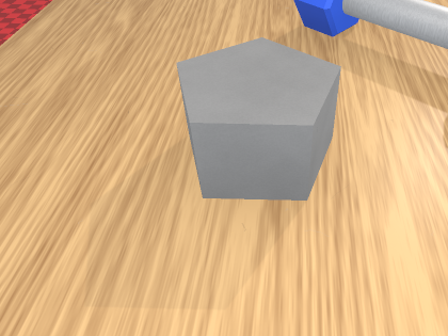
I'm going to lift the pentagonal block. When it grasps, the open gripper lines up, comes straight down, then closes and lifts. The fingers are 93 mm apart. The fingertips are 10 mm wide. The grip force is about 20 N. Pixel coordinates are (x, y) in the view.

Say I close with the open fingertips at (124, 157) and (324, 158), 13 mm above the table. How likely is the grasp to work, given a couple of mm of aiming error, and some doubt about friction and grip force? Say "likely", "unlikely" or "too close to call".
too close to call
